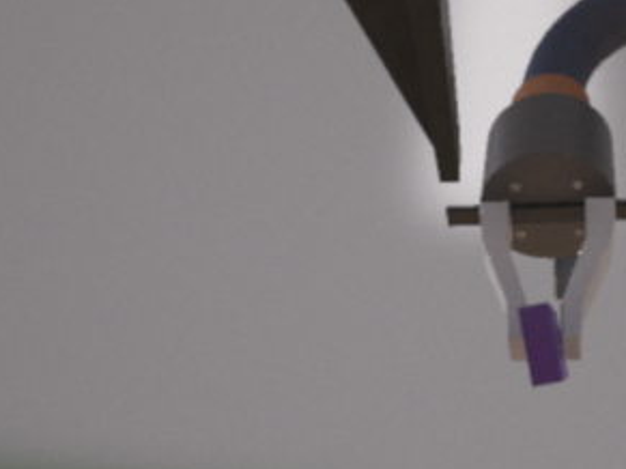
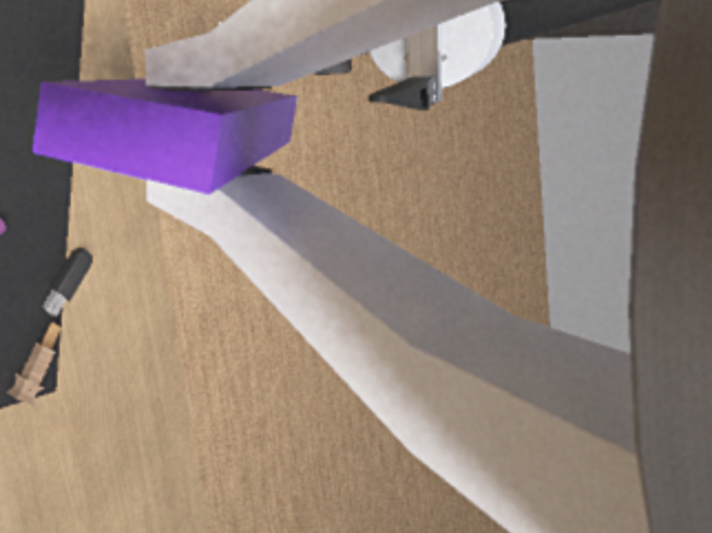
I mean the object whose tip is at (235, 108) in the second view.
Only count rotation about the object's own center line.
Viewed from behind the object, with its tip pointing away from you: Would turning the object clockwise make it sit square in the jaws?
No
